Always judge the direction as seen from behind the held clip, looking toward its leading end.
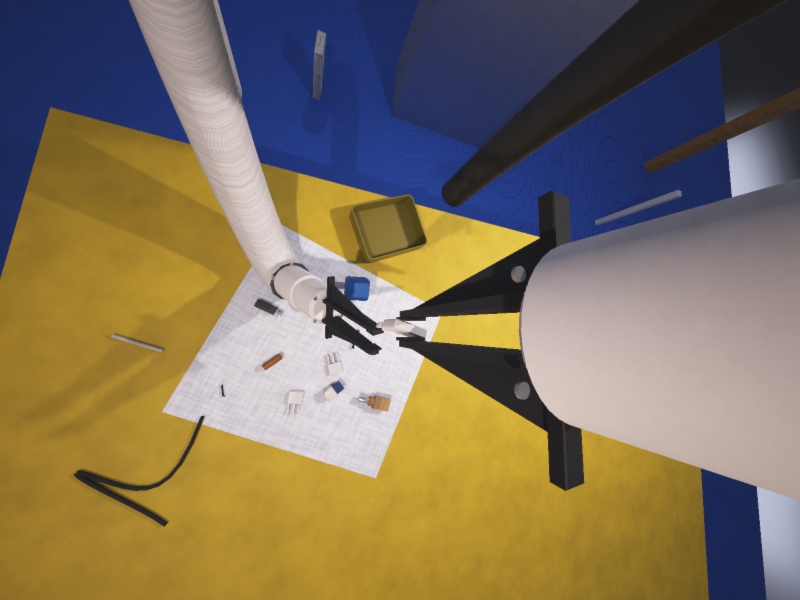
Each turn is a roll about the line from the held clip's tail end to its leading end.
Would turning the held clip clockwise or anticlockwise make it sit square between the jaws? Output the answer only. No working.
Anticlockwise
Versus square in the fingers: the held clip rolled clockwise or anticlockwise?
Clockwise
